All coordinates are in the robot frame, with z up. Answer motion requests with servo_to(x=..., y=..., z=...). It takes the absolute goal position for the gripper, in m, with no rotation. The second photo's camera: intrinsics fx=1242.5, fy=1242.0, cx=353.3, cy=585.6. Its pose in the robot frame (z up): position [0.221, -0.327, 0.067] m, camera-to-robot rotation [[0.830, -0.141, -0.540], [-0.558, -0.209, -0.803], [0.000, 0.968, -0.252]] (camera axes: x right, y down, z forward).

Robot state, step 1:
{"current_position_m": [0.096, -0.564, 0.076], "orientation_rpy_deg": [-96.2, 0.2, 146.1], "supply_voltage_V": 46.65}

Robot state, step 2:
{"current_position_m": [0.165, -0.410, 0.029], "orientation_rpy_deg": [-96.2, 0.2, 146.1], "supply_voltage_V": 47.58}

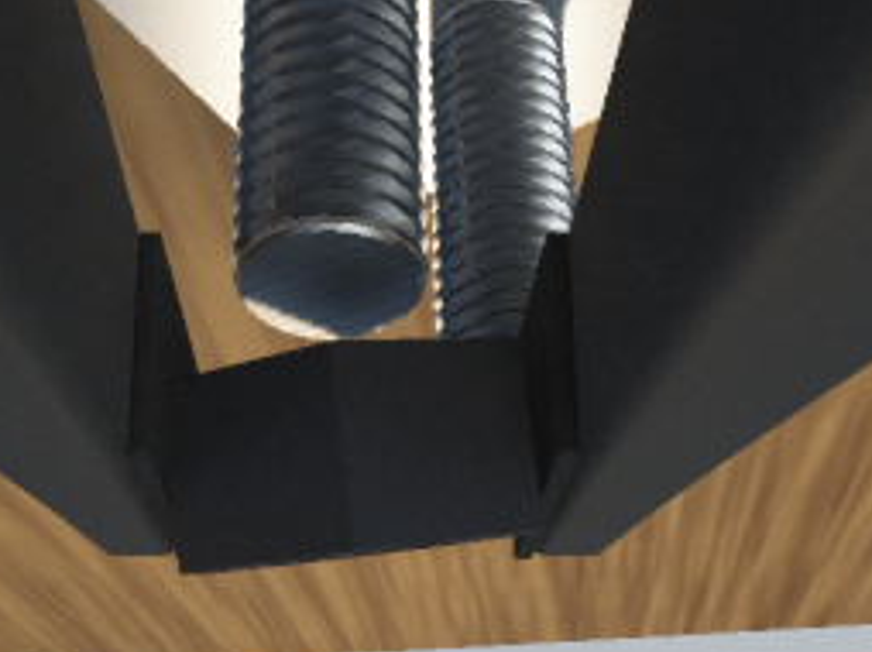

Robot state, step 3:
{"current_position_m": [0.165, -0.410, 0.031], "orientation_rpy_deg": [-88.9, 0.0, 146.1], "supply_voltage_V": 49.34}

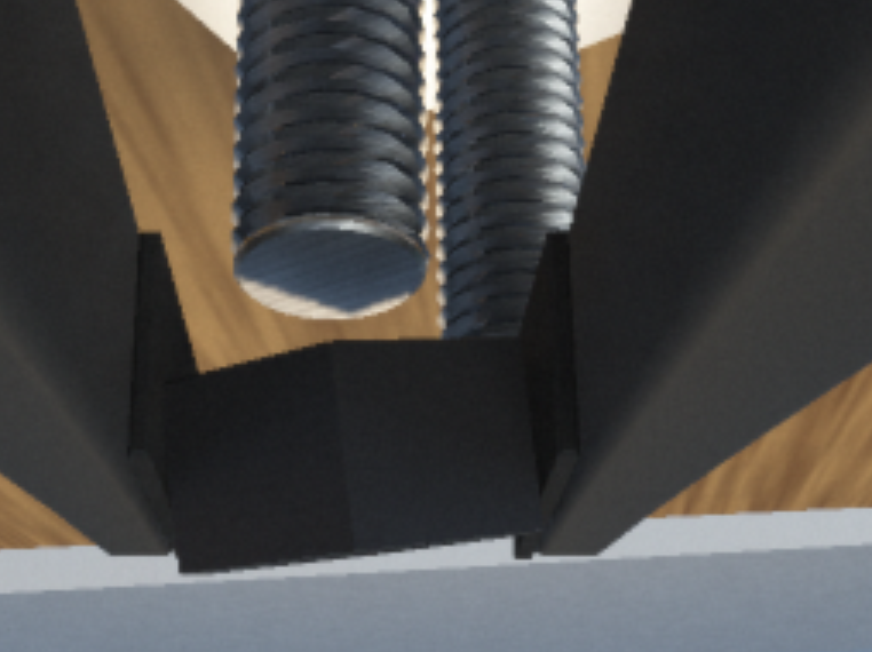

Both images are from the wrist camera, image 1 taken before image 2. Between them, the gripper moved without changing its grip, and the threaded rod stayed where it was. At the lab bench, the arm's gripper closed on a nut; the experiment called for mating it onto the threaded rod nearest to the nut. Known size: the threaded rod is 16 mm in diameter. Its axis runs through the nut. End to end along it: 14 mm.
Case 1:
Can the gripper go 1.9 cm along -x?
servo_to(x=0.146, y=-0.410, z=0.031)

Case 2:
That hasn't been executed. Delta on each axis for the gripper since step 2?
[0.000, 0.000, 0.002]
